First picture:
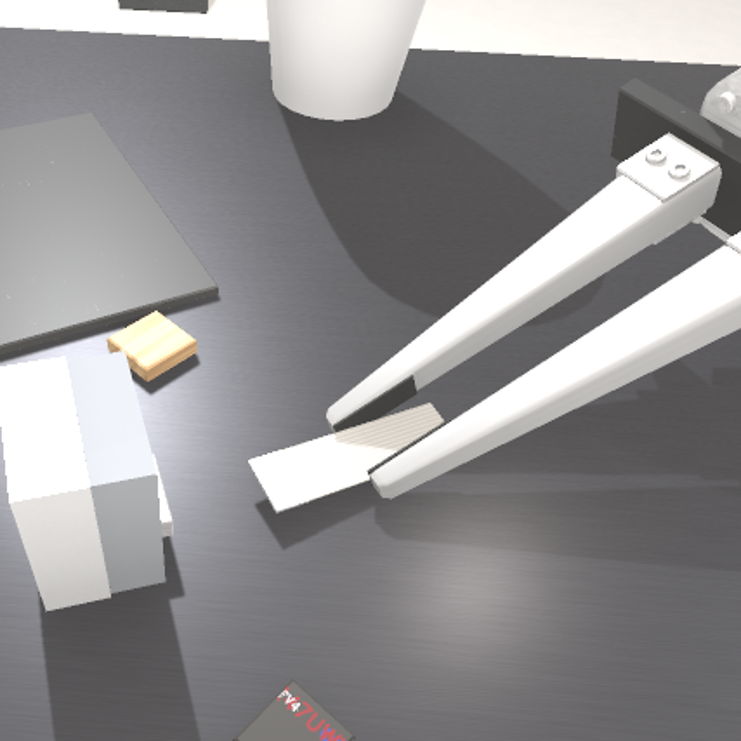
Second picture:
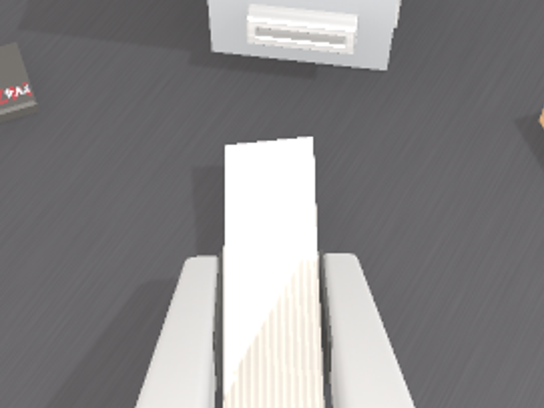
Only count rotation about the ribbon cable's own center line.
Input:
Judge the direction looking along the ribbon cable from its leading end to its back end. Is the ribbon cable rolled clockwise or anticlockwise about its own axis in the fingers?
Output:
Clockwise

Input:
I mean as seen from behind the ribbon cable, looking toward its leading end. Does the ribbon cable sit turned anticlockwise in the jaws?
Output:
Yes

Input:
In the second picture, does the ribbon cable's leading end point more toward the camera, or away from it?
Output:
Away

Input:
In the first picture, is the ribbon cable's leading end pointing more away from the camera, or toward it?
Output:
Toward

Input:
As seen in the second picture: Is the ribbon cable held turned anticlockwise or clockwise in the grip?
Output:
Anticlockwise
